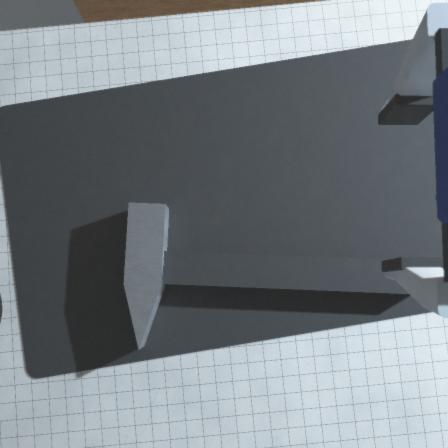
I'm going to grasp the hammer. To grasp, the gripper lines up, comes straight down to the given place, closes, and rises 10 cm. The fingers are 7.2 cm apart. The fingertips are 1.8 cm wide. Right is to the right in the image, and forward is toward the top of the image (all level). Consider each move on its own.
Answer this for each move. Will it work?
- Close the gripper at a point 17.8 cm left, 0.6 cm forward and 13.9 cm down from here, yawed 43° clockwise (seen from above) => No.
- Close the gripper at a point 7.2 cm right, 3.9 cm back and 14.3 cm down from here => No.
